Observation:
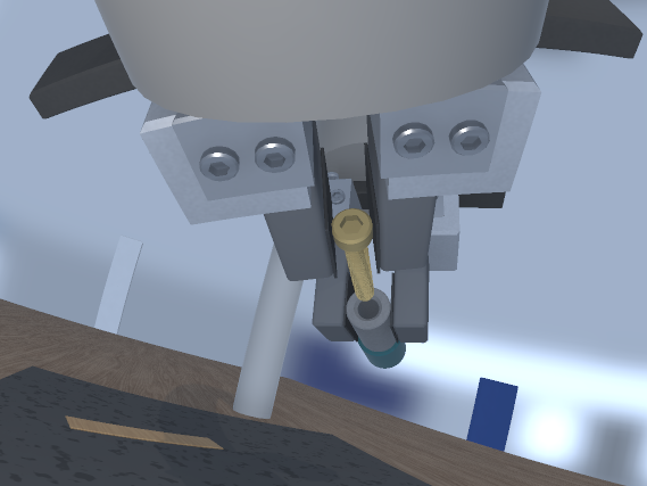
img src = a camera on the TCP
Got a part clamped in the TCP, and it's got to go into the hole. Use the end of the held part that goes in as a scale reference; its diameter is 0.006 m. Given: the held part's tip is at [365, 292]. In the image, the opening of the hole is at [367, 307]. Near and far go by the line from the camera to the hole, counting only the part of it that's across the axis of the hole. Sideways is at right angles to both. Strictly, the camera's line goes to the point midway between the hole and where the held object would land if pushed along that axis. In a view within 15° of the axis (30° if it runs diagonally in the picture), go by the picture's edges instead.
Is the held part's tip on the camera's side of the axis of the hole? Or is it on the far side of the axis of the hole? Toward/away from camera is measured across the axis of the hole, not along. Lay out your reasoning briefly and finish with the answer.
Tip at [365, 292], hole at [367, 307]
Gap along the axis ≈ 6.7 mm
Pushed straight in, it lands at [368, 300]
Its miss has a component of 6.3 px away from the camera
Scale that way ≈ 2.82 px/mm
Offset = 6.3 / 2.82 = 2.2 mm
=> far side
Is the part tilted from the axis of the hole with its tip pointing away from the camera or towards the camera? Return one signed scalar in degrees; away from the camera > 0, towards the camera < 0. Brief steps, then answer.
If it were straight, the part would be seen about 25° from end-on
It's seen about 21° from end-on
Its back end leans 25 - 21 = 4° towards the camera, so its tip points away from the camera
=> 4
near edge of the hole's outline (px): [371, 317]
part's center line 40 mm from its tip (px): [352, 231]
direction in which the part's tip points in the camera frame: [0.07, 0.31, 0.95]
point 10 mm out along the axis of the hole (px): [362, 295]
